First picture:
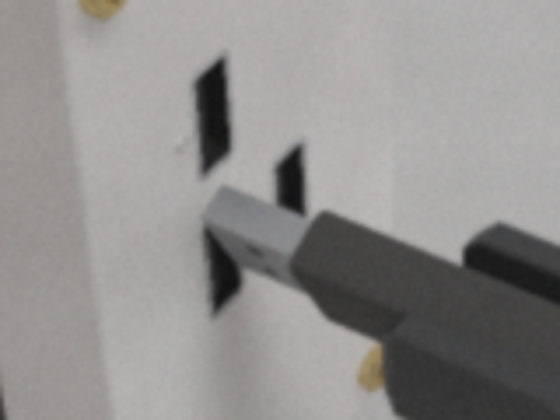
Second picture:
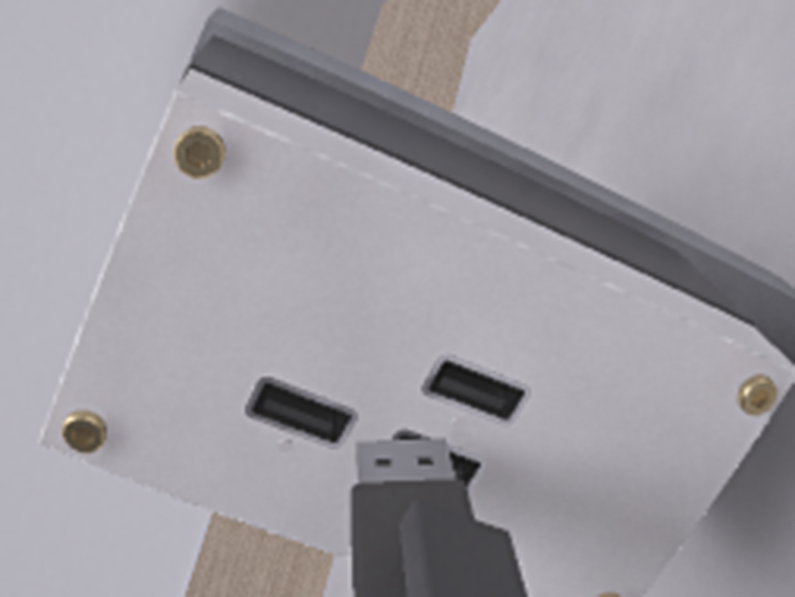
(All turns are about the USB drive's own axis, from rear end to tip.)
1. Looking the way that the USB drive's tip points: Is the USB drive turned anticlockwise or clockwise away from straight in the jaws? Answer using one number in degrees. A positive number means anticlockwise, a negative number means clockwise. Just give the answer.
26.4

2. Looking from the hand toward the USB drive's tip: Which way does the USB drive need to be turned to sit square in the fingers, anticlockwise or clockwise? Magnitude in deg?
26.4° clockwise
